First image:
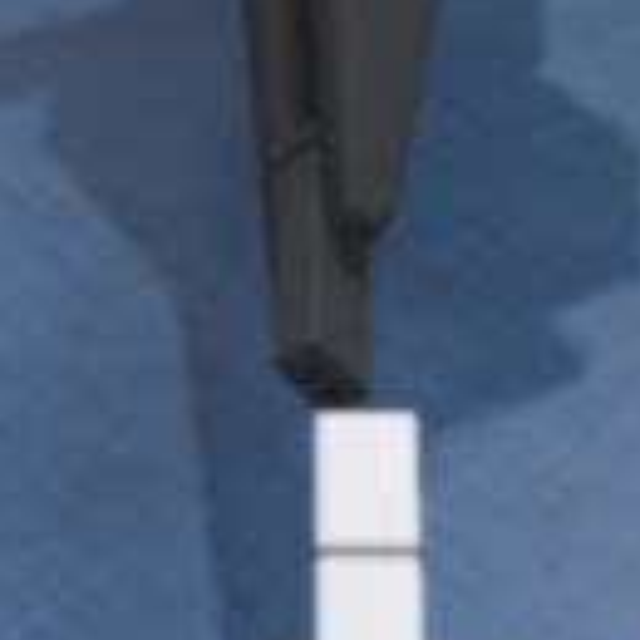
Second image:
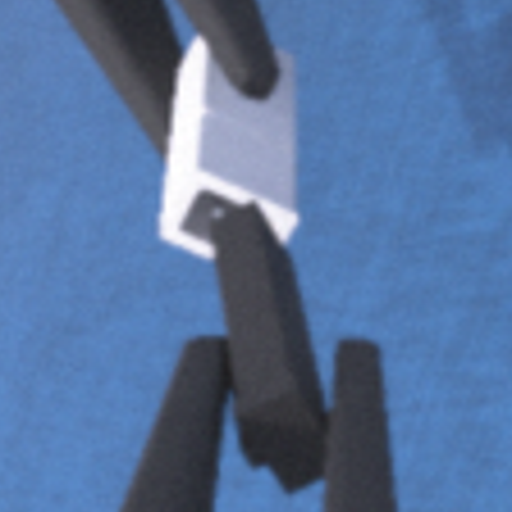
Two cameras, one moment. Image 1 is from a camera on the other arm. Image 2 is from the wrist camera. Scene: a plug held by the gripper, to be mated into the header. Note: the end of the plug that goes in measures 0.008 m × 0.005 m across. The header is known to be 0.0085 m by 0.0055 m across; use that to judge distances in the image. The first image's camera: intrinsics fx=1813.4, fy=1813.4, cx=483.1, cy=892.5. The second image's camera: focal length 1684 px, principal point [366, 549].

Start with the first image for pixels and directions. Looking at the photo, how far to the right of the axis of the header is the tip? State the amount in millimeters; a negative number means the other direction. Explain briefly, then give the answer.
Tip at [322, 383], header at [366, 456]
Gap along the axis ≈ 8.3 mm
Pushed straight in, it lands at [322, 462]
Its miss has a component of 43.8 px left
Scale that way ≈ 12.06 px/mm
Offset = 43.8 / 12.06 = 3.6 mm
So: -3.6

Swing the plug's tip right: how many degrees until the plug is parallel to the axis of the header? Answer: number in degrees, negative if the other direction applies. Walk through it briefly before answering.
Tip at [322, 383]
20 mm back along its center line: [325, 234]
If it were straight, that would be at [321, 207]
The difference has a component of 3.5 px right
At about 11.09 px/mm, that's 3.5 / 11.09 = 0.3 mm
Its tail end leans asin(0.3 / 20) = 1° that way, so its tip points left
So: 1

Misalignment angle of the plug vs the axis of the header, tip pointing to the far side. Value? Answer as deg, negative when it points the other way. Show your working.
Tip at [322, 383]
20 mm back along its center line: [325, 234]
If it were straight, that would be at [321, 207]
The difference has a component of 24.4 px to the far side
At about 8.37 px/mm, that's 24.4 / 8.37 = 2.9 mm
Its tail end leans asin(2.9 / 20) = 8° that way, so its tip points to the near side
So: -8

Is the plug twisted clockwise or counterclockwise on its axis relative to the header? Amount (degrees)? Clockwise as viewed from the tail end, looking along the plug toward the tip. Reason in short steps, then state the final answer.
Across its tip, its midline runs from [299, 396] to [345, 369]
Matched to the header, that would run from [292, 383] to [351, 383]
So it's rolled about 37° clockwise
So: Clockwise, 37°

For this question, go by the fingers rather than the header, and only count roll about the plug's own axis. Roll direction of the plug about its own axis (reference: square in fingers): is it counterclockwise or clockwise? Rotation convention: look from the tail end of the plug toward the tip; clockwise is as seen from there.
Counterclockwise
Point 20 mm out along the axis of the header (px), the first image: [363, 272]
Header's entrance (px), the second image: [228, 226]
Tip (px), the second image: [250, 240]
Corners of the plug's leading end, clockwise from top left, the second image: [205, 220], [254, 195], [294, 260], [246, 283]
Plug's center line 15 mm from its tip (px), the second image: [270, 337]
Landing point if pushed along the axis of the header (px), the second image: [251, 198]

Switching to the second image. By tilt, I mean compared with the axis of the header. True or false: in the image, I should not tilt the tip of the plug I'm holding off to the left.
True

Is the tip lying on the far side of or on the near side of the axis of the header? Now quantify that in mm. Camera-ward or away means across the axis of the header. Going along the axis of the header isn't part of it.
Near side, 3.1 mm

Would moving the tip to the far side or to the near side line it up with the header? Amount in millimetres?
Far side, 3.1 mm
